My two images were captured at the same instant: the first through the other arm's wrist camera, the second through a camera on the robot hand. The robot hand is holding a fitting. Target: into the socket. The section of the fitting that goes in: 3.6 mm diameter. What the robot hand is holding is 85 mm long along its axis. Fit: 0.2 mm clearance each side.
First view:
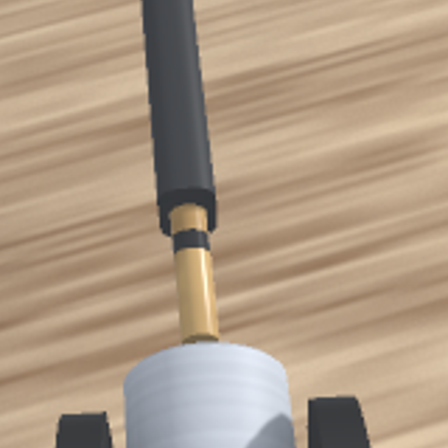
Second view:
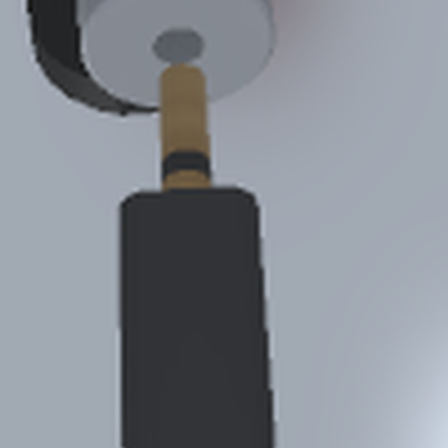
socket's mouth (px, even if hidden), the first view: (204, 378)
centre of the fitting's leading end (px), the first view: (200, 342)
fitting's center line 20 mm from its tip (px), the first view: (181, 152)
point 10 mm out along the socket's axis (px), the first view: (195, 277)
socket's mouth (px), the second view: (178, 46)
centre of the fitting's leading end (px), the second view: (182, 79)
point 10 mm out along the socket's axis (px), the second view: (189, 146)
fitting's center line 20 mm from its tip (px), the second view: (191, 294)
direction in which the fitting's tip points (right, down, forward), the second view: [0.03, -0.72, 0.69]
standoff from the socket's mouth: 3 mm
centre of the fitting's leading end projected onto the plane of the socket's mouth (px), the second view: (178, 45)
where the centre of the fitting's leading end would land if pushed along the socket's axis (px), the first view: (203, 378)
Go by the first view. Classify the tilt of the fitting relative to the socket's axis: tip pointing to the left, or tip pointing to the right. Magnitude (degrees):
right, 1°
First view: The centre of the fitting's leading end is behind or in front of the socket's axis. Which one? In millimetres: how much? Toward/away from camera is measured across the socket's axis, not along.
0 mm
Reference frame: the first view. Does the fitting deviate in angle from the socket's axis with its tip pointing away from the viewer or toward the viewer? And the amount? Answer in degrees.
away, 3°
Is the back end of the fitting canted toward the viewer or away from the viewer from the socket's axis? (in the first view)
toward
